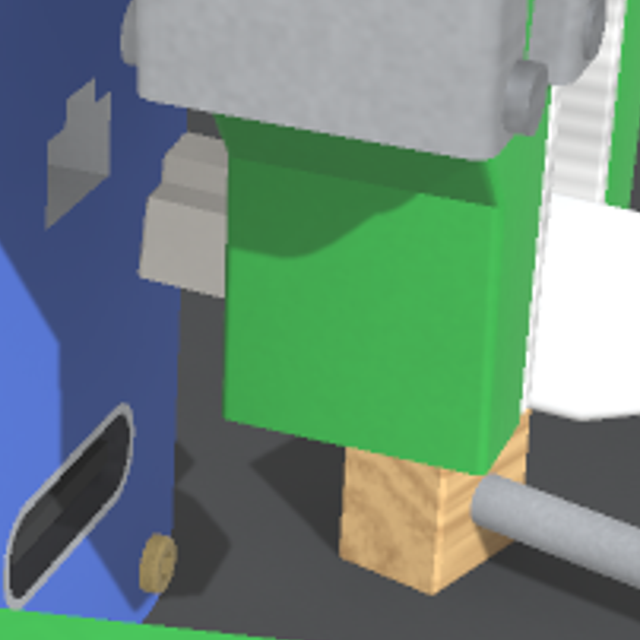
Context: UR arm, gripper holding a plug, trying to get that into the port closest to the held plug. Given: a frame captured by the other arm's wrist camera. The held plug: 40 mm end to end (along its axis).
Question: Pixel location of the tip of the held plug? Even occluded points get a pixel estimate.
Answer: (165, 208)
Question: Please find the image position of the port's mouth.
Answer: (79, 159)
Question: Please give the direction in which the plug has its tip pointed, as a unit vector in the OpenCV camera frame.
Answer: [-0.93, -0.22, 0.29]
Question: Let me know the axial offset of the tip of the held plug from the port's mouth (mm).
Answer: 7
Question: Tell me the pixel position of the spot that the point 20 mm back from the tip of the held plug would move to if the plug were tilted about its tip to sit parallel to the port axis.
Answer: (419, 255)
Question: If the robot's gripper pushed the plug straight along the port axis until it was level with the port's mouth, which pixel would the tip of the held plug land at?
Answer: (79, 192)
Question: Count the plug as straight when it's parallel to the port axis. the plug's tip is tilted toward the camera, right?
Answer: yes
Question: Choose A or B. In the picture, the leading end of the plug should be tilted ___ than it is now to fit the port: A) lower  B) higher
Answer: A
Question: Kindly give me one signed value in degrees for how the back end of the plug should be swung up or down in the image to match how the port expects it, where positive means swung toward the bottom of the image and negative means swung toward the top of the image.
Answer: -3°
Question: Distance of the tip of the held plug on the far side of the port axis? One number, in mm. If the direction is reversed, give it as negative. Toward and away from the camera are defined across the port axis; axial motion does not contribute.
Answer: 1
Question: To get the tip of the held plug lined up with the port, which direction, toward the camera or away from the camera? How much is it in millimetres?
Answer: 1 mm toward
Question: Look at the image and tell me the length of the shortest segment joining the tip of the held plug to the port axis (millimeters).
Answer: 3
